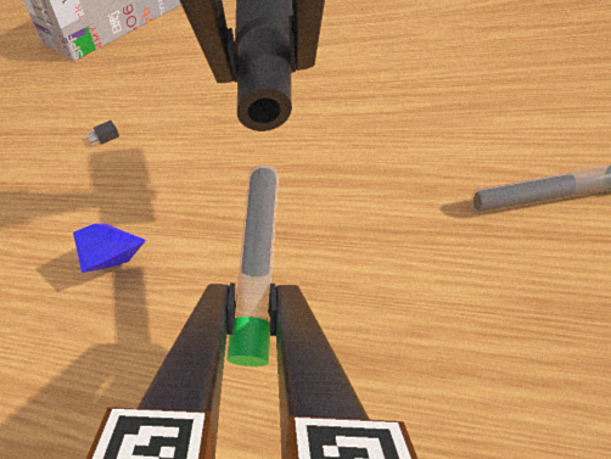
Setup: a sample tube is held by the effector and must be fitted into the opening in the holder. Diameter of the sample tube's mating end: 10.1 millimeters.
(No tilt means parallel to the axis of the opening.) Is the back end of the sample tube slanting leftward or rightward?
It slants leftward.

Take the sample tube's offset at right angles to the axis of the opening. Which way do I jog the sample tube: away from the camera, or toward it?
away
